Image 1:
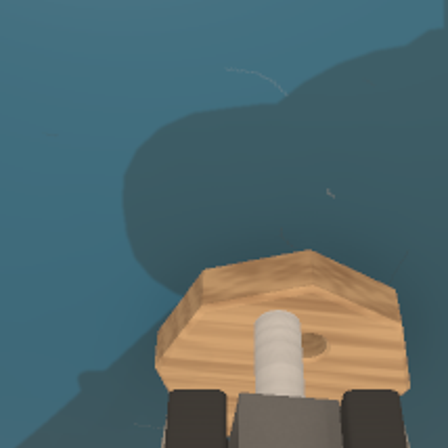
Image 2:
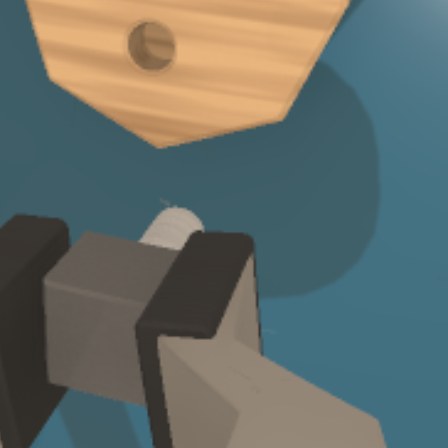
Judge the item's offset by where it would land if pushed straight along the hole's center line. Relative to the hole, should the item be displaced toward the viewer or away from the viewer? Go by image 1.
Away from the viewer

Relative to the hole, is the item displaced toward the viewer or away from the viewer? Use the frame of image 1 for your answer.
Toward the viewer

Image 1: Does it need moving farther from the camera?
Yes.

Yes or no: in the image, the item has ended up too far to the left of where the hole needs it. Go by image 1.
Yes

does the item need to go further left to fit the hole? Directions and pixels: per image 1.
no
